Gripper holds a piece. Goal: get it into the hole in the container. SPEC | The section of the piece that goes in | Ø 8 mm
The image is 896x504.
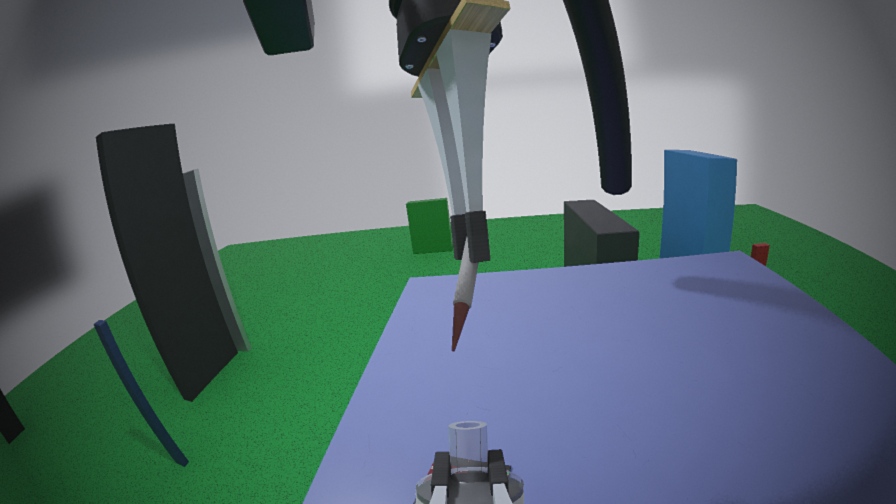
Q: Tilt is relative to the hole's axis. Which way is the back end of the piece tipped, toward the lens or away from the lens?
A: Away from the lens
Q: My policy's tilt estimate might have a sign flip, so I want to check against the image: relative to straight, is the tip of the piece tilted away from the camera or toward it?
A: The tip is tilted toward the camera.
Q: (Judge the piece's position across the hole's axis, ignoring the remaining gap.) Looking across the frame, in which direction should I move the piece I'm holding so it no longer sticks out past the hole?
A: To the right.
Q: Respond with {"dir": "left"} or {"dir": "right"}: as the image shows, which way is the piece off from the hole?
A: {"dir": "left"}
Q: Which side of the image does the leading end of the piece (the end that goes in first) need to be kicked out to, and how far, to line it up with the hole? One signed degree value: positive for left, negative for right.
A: -11°
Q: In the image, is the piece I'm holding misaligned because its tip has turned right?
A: No
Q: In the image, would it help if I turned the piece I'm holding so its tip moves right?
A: Yes
